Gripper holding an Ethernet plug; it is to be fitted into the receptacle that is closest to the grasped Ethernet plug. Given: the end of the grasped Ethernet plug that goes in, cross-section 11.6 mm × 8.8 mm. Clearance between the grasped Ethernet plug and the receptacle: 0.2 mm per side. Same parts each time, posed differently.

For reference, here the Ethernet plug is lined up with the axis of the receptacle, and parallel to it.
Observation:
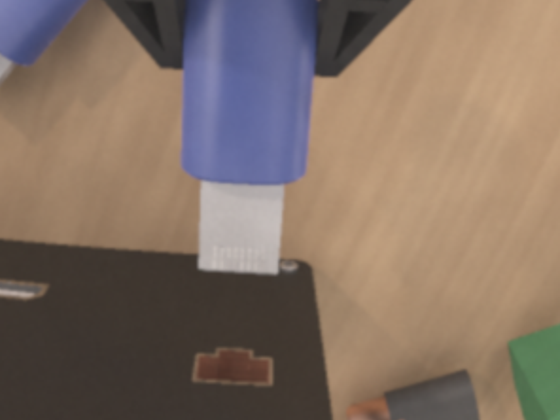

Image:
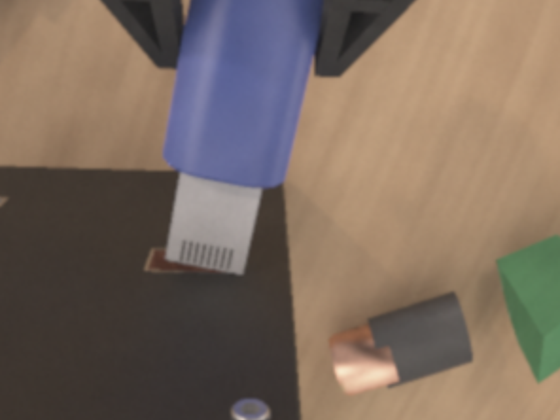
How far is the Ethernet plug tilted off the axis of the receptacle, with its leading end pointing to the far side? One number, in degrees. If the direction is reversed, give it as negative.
1
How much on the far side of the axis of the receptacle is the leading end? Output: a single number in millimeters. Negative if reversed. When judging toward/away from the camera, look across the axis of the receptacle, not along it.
-1
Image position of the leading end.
[205, 258]

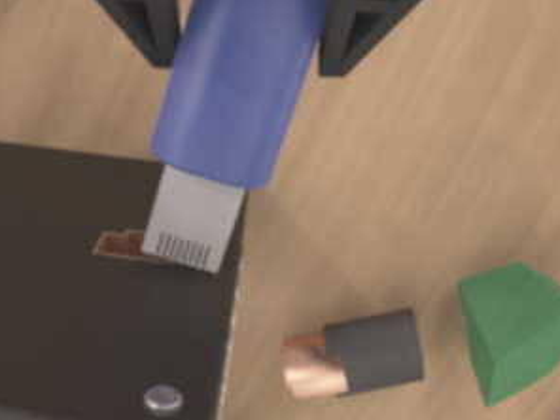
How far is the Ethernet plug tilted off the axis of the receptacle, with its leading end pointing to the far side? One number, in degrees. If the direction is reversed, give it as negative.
1
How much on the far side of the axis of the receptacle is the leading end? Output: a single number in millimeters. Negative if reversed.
-3
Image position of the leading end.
[181, 253]

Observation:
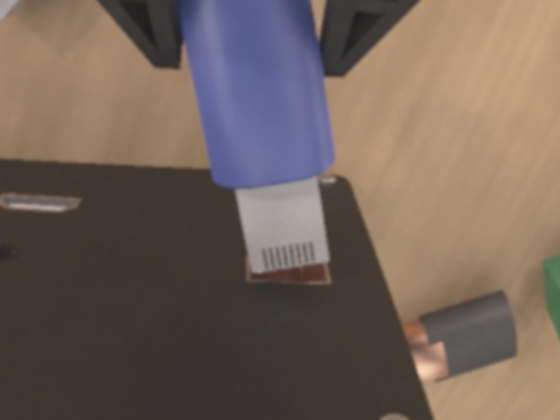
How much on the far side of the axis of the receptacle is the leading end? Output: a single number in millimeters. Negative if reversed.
-2
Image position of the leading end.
[290, 257]

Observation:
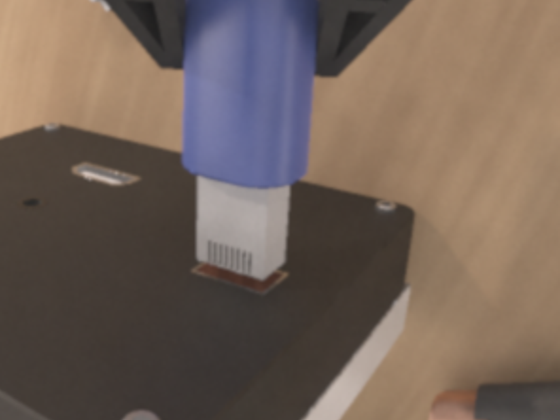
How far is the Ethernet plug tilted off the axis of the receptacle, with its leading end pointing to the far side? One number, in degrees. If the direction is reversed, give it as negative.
0
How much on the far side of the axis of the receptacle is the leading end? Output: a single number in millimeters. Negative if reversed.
0
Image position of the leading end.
[240, 262]

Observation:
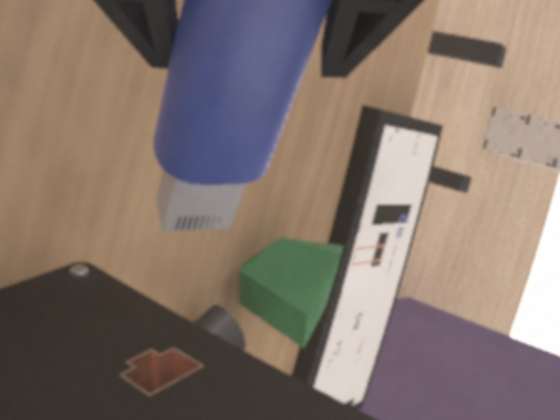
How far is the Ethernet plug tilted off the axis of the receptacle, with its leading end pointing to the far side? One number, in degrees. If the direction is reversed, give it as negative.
26
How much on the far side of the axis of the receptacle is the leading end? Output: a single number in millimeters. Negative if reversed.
10
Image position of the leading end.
[192, 215]
